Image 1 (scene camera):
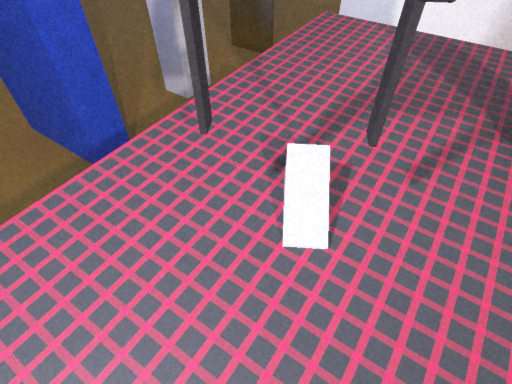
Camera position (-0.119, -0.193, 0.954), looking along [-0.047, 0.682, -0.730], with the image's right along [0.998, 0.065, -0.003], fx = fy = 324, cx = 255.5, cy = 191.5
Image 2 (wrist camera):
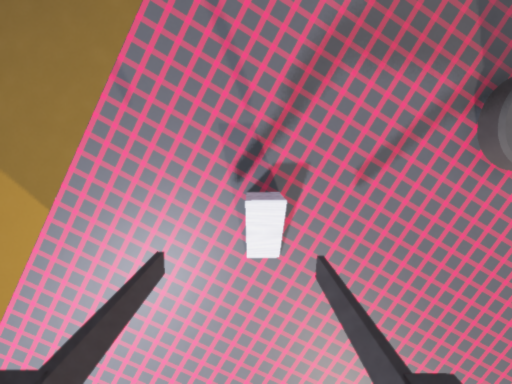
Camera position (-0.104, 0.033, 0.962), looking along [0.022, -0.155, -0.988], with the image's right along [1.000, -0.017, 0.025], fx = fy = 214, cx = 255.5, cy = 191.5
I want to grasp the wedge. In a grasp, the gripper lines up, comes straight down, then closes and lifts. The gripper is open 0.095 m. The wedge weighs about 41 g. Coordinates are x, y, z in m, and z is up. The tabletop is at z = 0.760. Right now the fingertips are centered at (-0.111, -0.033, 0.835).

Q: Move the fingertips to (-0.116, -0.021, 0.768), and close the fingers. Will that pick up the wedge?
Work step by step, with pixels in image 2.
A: Open fingertips: (186, 215) and (288, 219)
Their height above the table: 0.008 m
Way in: clear.
The fingers overlap it by 0.025 m from their tips.
Width at the pads: 0.030 m
Once gripped, the pads press on it head-on.
Weight: about 41 g
Center of mass: (263, 219), 0.000 m horizontally from the middle of where it's gripped
The pads can hold that.
Answer: Yes.
